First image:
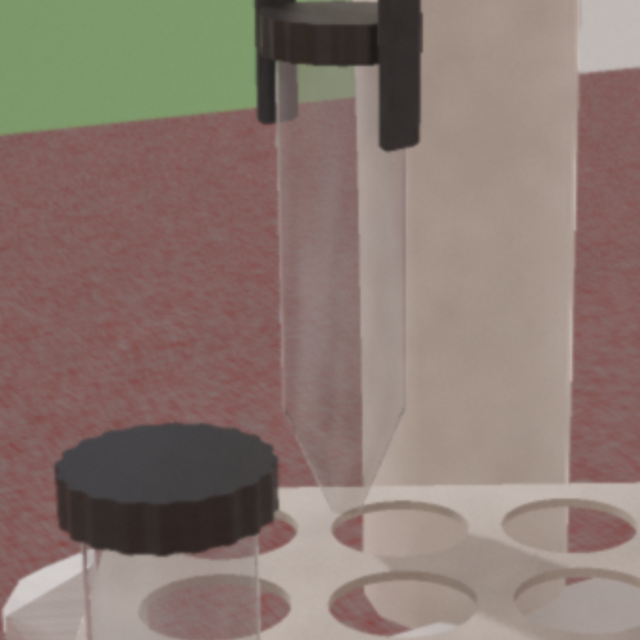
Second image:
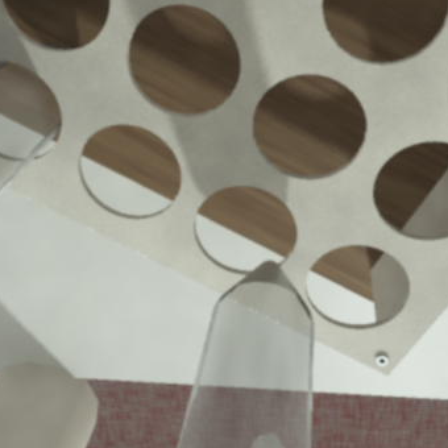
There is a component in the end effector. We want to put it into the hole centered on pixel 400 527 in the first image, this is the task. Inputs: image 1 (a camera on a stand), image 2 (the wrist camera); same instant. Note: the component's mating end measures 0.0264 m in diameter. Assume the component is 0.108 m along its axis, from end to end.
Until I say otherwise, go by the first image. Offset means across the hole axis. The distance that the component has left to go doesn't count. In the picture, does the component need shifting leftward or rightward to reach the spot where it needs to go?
It needs shifting rightward.
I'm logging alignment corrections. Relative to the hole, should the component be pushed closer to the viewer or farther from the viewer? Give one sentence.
It should be pushed closer to the viewer.
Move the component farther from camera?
No
